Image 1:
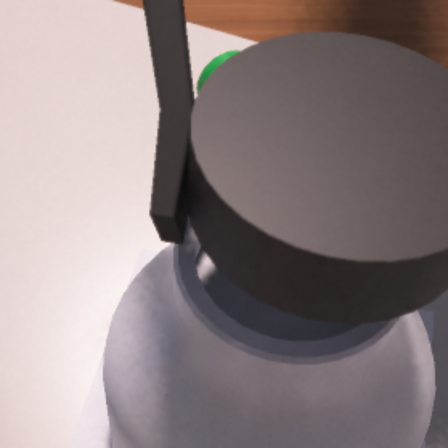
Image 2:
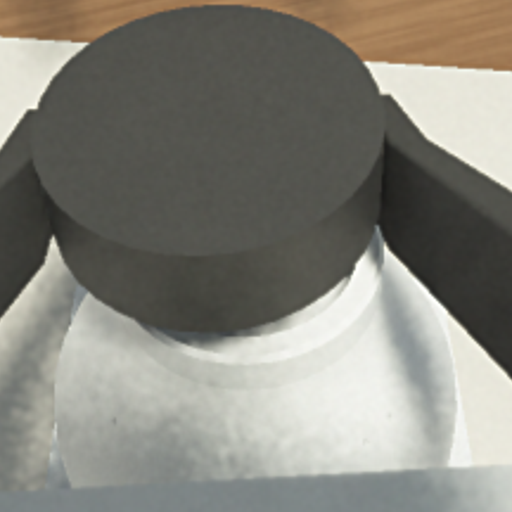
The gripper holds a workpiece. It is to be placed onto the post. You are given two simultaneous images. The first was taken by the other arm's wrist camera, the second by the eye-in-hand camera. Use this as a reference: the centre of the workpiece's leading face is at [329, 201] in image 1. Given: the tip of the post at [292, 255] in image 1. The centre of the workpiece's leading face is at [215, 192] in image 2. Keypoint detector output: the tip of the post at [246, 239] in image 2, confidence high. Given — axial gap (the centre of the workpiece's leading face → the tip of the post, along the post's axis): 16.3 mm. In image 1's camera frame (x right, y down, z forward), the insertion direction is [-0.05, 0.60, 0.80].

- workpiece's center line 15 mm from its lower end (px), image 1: [344, 148]
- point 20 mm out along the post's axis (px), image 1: [306, 193]
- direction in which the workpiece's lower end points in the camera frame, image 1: [-0.06, 0.61, 0.79]
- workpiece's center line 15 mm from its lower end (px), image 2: [209, 131]
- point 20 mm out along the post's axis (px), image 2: [241, 165]
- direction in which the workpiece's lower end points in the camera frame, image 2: [0.05, 0.75, 0.66]
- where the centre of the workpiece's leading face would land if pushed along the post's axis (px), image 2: [220, 251]
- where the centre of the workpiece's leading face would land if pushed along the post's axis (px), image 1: [316, 250]
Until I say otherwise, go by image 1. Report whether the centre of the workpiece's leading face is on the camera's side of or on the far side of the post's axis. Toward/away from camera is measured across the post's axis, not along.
far side
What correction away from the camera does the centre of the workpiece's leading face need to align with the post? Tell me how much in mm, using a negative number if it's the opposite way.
-2.8
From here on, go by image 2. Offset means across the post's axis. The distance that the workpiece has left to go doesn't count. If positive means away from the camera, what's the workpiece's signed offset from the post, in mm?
-2.3 mm
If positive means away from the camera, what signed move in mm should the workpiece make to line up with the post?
+2.3 mm
